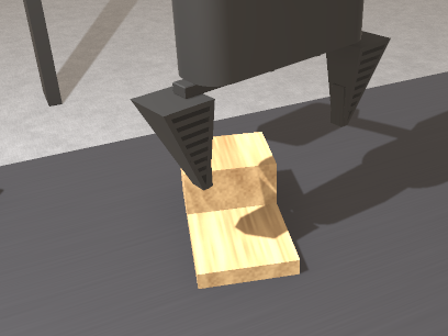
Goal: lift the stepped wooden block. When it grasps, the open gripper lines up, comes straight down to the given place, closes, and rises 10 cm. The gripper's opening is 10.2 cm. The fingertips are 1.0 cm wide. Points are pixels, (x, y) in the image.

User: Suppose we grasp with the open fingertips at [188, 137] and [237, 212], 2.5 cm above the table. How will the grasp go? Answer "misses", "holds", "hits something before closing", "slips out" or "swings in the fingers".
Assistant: holds
